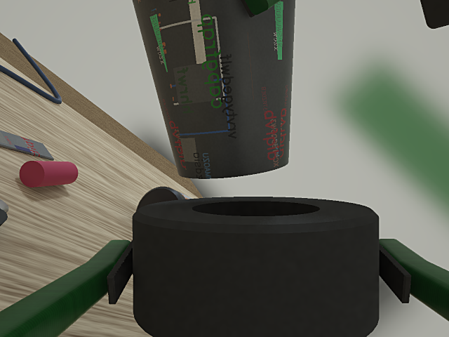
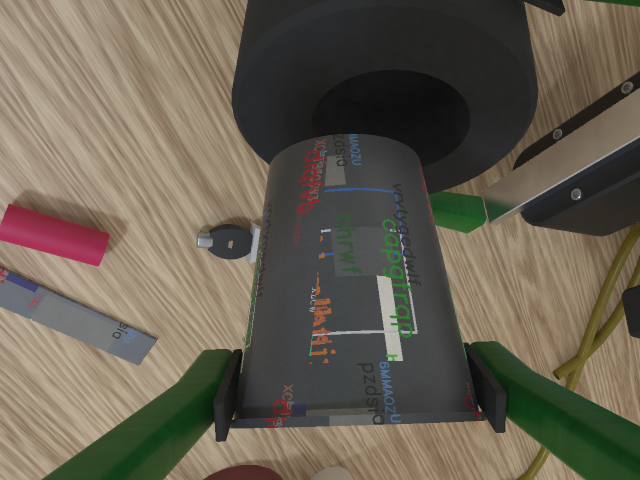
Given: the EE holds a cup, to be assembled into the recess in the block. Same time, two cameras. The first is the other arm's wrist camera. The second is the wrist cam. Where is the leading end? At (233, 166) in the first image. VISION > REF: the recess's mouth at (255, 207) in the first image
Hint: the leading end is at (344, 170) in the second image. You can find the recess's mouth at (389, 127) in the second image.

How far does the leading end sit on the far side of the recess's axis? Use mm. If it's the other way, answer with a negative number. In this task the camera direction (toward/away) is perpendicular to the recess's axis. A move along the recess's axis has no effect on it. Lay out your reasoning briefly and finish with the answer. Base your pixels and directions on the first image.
The first image: leading end at (233, 166), recess at (255, 207)
The second image: leading end at (344, 170), recess at (389, 127)
Let g be the gap along the axis, d the offset away from the first image's camera, and s the offset to the right in the first image
s ≈ -8.4 mm
In the first image it looks 16.2 mm out along the axis: 0.99 g + 0.12 d = 16.2
In the second image it looks -13.2 mm across the axis (right is positive): -0.81 d + 0.58 s = -13.2
Solving: g = 15.1 mm, d = 10.3 mm
So: +10.3
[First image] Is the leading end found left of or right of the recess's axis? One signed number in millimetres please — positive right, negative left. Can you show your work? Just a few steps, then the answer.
Leading end at (233, 166), recess at (255, 207)
Gap along the axis ≈ 15.1 mm
Pushed straight in, it lands at (233, 204)
Its miss has a component of 21.7 px left
Scale that way ≈ 2.58 px/mm
Offset = 21.7 / 2.58 = 8.4 mm
So: -8.4
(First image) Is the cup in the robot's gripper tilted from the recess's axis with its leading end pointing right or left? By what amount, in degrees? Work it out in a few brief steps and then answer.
Leading end at (233, 166)
50 mm back along its center line: (219, 37)
If it were straight, that would be at (232, 41)
The difference has a component of 12.5 px left
At about 2.56 px/mm, that's 12.5 / 2.56 = 4.9 mm
Its tail end leans asin(4.9 / 50) = 6° that way, so its leading end points right
So: right, 6°
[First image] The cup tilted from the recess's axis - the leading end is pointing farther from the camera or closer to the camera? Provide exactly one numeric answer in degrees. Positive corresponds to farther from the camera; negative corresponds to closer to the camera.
+9
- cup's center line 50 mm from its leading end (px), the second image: (352, 342)
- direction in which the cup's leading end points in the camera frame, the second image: [-0.03, -0.95, 0.32]
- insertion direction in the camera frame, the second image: [0.06, -0.88, 0.46]
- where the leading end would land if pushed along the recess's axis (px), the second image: (346, 130)
